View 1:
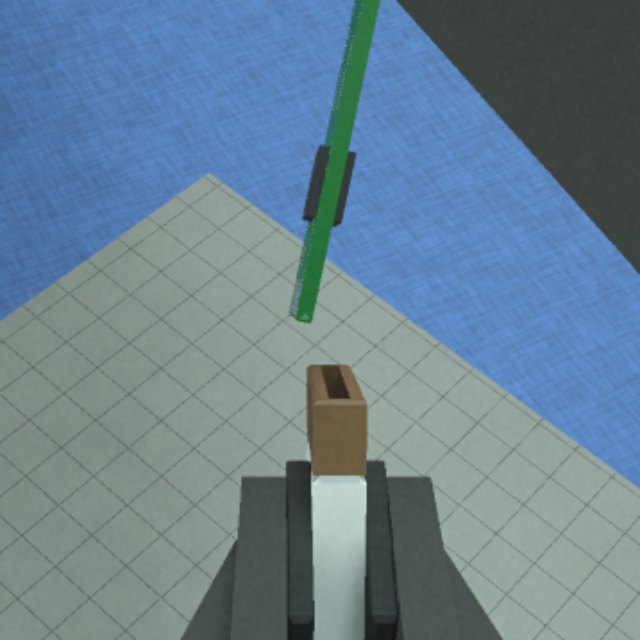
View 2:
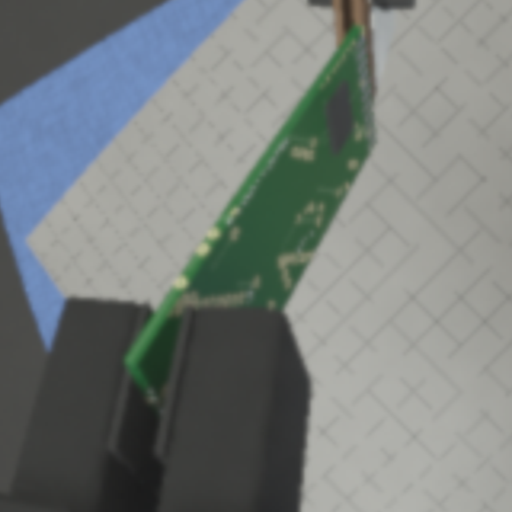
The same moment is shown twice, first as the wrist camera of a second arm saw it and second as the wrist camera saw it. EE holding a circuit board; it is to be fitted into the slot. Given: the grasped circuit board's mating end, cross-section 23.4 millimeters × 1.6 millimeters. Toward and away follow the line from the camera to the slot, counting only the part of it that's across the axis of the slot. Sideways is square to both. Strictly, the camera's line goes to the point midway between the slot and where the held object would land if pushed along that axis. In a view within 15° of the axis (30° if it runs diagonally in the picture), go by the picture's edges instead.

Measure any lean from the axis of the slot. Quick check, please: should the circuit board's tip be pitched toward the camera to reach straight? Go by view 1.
No
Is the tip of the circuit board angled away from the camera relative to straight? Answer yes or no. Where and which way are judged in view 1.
no
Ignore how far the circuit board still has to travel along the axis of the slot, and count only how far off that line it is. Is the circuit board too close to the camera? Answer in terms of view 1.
No.
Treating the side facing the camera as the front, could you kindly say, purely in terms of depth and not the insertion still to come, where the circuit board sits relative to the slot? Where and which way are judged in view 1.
Behind it
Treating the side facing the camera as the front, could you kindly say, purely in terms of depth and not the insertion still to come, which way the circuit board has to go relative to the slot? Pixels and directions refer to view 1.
Toward the front
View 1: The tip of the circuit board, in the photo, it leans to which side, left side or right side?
left
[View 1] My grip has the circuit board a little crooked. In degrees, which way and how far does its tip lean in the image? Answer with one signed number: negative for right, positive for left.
12°
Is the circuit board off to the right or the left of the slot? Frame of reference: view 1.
It's off to the left.
